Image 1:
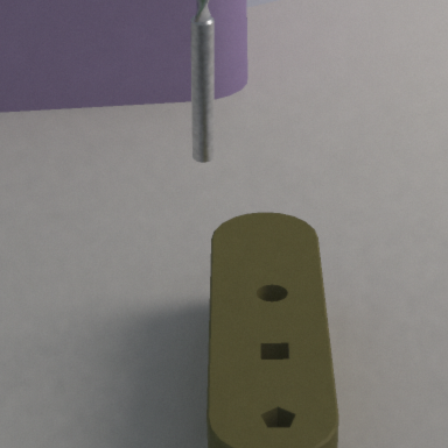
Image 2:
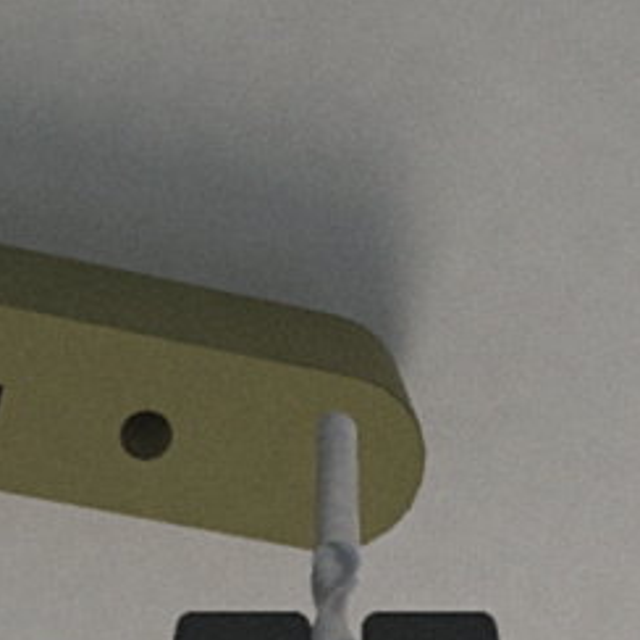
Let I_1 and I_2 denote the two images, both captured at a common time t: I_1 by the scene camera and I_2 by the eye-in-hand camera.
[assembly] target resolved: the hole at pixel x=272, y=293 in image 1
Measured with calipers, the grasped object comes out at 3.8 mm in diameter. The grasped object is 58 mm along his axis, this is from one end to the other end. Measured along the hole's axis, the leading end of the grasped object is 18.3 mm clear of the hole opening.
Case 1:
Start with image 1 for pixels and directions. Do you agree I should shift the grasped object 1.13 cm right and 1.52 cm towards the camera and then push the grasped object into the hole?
No. Swing the grasped object's rear end 6 deg away from the camera, pivoting on its leading end. Then make that move, and push it straight in.
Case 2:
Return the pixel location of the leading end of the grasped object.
x=203, y=158
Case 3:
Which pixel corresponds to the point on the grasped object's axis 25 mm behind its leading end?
x=202, y=24
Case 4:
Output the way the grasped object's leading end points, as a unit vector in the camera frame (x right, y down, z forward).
[-0.02, 0.76, 0.65]
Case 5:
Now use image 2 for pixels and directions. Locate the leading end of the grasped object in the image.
x=335, y=430
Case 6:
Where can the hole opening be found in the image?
x=146, y=435
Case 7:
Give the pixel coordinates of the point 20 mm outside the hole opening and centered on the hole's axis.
x=144, y=522
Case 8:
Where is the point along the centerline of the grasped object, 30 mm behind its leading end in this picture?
x=335, y=590
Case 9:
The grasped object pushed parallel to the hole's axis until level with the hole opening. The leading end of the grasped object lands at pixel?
x=317, y=359
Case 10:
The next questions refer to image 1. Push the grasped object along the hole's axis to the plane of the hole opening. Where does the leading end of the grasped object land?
x=206, y=249
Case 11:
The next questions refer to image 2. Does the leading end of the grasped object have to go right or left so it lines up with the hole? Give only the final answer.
left
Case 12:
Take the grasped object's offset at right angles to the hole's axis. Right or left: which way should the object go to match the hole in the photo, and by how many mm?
Left, 18.1 mm
